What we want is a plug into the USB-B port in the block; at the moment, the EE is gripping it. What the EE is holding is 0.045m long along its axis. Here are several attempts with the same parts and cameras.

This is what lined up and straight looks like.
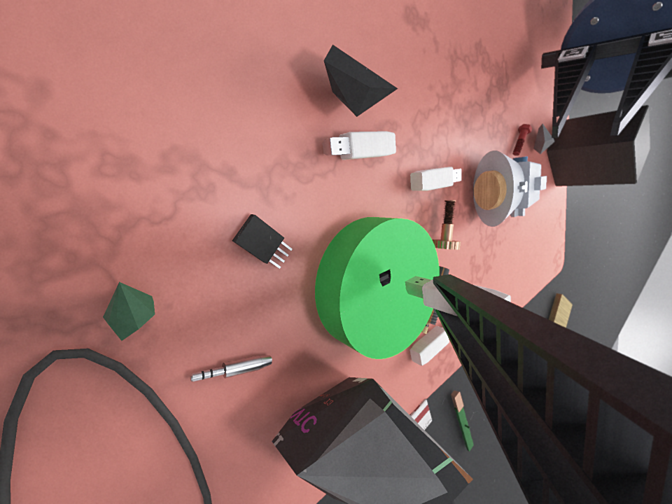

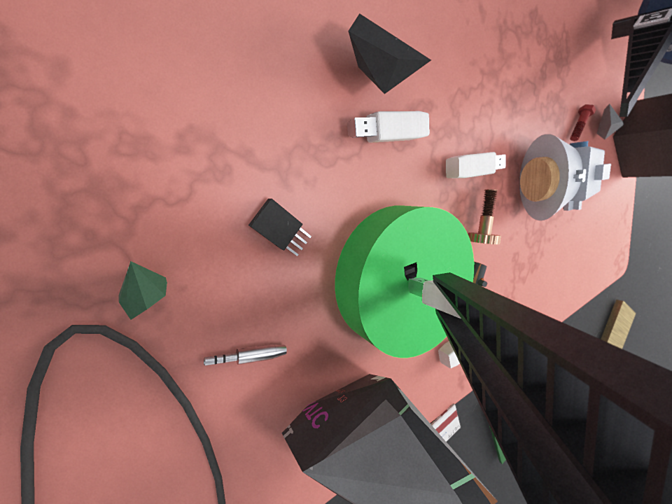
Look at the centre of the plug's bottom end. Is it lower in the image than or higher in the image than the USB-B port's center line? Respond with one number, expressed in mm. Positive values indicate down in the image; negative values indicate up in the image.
+5.9

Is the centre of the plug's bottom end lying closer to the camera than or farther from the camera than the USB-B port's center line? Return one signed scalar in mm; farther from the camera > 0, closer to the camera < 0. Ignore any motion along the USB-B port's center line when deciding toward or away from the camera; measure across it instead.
+3.4

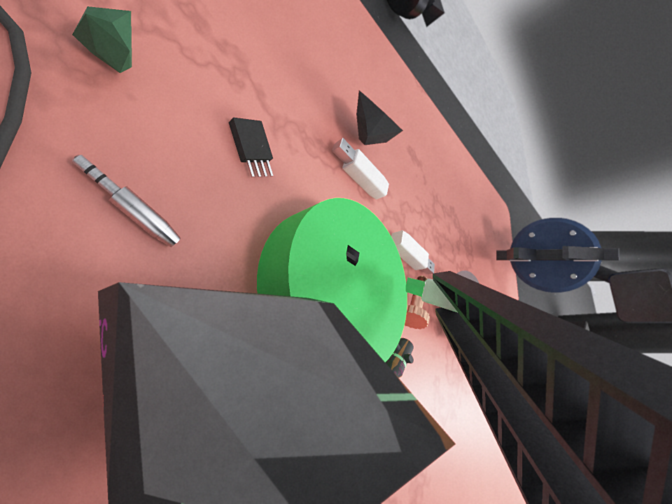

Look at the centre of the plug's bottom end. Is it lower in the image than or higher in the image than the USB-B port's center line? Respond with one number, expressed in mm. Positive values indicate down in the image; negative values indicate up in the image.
+19.3

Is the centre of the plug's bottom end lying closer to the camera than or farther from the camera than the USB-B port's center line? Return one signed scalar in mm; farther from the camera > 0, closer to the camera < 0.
+26.7

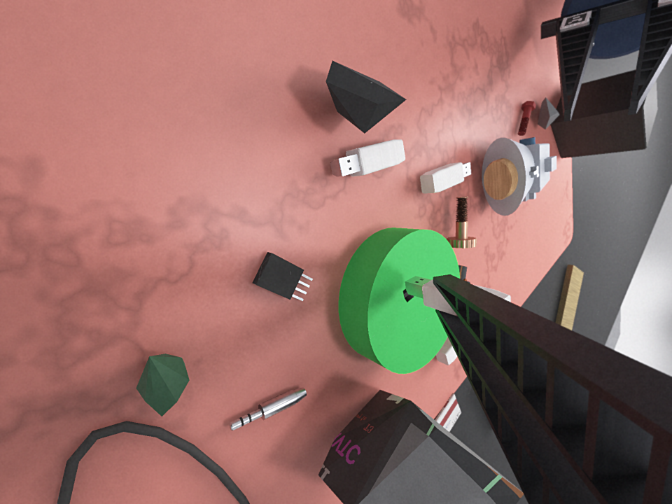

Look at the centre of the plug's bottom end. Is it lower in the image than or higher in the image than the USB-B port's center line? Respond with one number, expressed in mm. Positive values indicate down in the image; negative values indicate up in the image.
-4.2

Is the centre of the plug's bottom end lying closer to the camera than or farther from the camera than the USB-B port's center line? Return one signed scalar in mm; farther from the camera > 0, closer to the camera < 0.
-8.5

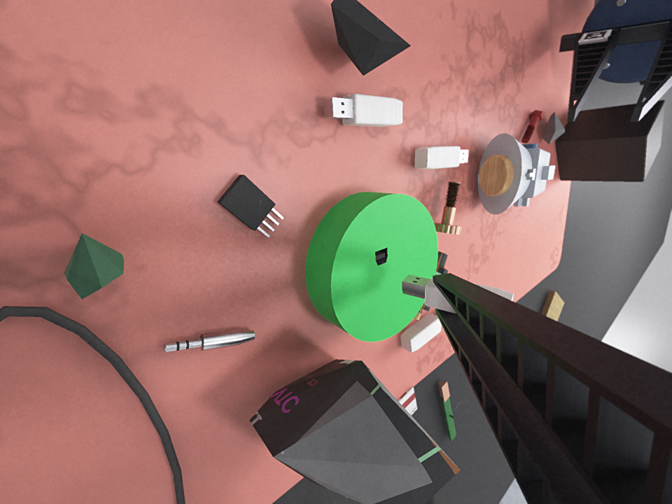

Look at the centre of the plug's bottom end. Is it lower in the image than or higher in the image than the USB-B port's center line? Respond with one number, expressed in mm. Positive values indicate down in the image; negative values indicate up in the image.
+9.3

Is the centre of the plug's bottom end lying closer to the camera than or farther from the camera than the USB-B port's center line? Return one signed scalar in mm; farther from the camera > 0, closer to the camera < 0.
+5.6

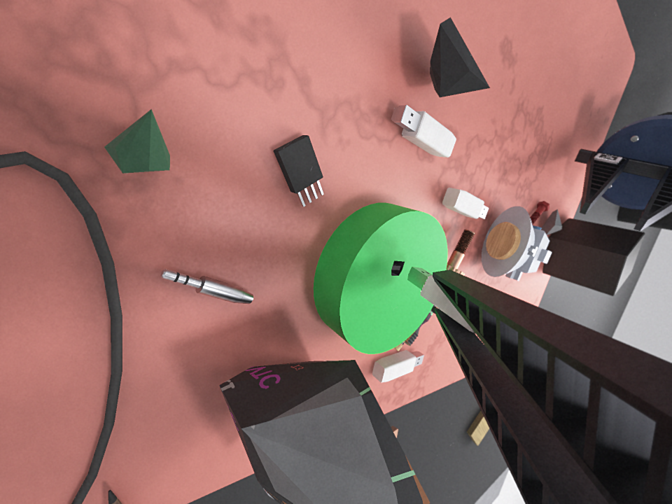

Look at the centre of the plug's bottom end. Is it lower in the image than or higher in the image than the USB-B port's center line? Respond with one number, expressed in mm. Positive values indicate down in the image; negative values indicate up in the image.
-1.1

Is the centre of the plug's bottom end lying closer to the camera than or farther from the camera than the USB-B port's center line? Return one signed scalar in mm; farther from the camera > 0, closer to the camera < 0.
+3.4

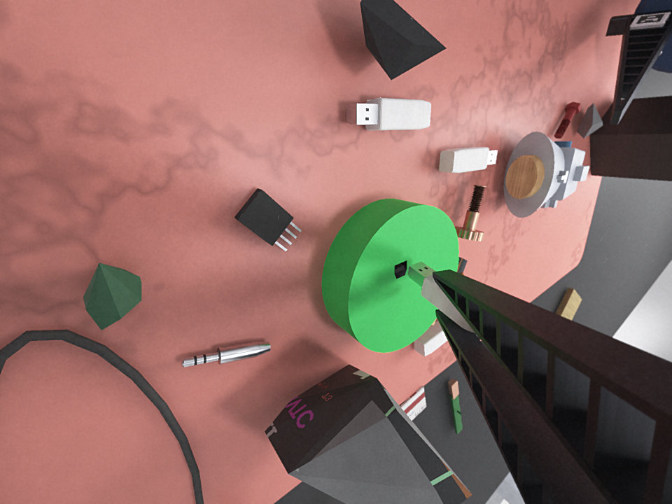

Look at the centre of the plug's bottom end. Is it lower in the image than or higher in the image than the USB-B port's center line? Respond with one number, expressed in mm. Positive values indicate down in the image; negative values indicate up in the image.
-2.9

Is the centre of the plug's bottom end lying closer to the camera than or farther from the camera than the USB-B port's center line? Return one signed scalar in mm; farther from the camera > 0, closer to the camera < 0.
+4.4

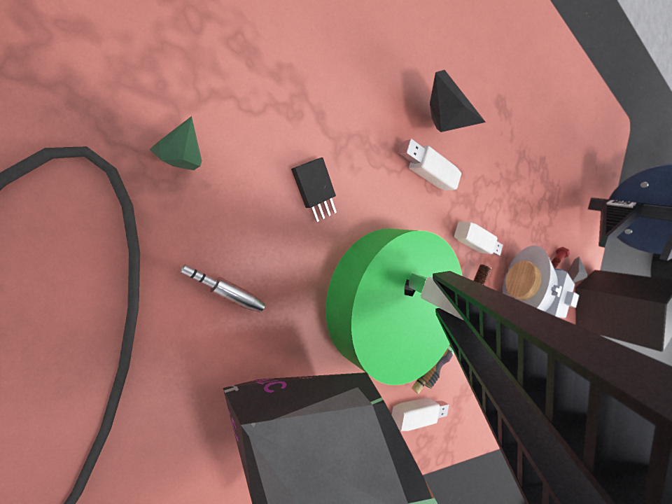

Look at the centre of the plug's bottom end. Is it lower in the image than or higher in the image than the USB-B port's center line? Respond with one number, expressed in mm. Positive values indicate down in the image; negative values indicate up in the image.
-4.0

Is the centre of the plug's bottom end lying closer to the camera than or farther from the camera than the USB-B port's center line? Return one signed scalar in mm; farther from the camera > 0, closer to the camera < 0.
+1.0
